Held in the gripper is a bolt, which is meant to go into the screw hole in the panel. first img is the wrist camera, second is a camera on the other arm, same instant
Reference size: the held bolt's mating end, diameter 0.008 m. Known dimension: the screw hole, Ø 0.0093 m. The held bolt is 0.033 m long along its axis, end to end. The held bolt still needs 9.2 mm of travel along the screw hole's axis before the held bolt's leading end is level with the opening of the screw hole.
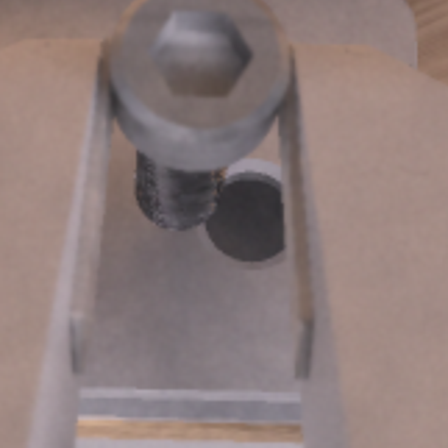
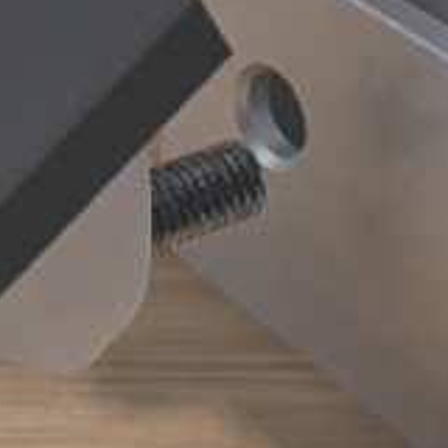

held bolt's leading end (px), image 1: (177, 190)
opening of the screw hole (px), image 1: (251, 213)
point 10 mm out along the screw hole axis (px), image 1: (256, 184)
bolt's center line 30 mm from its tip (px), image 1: (198, 71)
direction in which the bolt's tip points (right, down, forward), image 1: [-0.05, 0.36, 0.93]
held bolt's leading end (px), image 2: (243, 176)
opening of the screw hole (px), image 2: (269, 118)
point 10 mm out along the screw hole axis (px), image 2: (190, 150)
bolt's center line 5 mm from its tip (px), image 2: (200, 192)
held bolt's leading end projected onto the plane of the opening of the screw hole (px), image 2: (316, 146)
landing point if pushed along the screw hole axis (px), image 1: (178, 217)
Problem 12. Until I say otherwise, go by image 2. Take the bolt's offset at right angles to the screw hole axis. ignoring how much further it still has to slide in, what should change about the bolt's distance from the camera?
make it farther
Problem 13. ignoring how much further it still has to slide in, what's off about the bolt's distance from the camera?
it's too close
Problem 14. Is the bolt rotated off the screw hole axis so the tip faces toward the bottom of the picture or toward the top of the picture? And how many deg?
down, 2°
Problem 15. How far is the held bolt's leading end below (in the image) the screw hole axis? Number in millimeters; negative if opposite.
+4
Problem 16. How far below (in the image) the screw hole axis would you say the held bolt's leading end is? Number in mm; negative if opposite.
+4
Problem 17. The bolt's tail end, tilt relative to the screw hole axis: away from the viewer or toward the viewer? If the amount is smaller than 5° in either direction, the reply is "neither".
neither
